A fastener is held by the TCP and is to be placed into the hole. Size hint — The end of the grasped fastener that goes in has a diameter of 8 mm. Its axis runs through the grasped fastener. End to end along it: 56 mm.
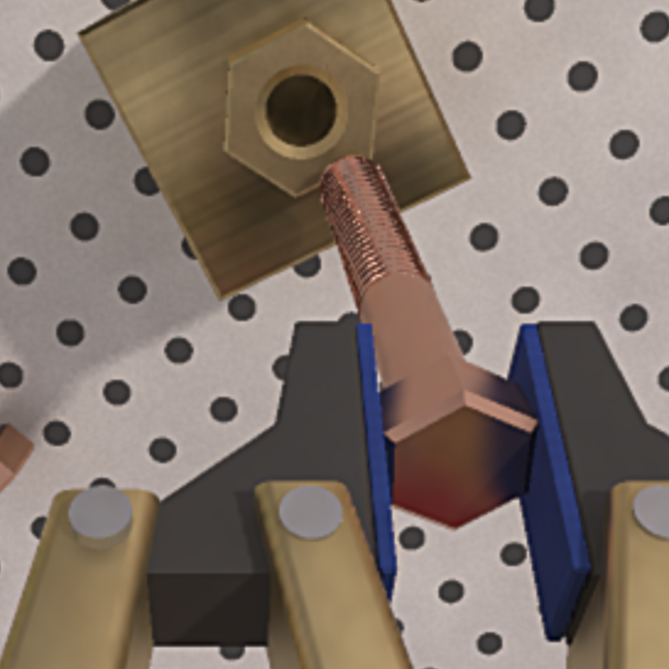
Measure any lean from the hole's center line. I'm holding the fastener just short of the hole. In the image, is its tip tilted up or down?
Up
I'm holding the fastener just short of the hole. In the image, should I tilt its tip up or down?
Down
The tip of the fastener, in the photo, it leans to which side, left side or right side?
left
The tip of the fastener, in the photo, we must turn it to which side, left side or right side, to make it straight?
right
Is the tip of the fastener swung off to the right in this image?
No.
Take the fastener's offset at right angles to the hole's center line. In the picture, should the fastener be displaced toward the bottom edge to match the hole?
No
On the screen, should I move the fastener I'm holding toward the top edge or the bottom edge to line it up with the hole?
top
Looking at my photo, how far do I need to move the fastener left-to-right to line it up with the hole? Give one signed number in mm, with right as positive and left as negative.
-5.9 mm
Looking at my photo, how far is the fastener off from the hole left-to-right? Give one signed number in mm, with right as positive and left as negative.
+5.9 mm
